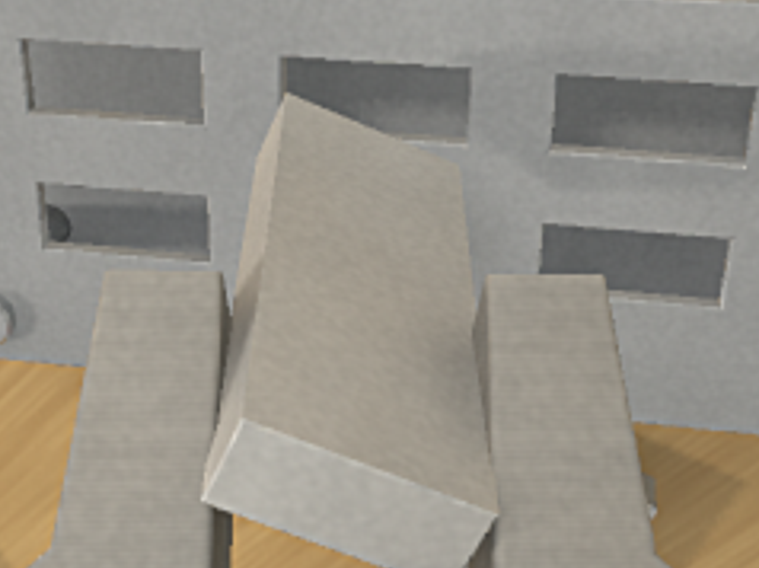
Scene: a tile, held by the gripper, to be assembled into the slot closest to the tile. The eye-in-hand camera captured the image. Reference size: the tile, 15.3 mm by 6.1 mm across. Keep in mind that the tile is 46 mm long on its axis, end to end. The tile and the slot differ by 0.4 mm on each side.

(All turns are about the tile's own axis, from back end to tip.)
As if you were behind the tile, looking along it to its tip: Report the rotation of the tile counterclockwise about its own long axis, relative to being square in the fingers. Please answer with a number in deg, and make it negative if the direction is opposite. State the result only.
-23
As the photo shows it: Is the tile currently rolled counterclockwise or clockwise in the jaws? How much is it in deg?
23° clockwise
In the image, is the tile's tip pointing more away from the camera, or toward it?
away
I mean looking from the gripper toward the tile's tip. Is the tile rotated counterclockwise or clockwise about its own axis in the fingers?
clockwise
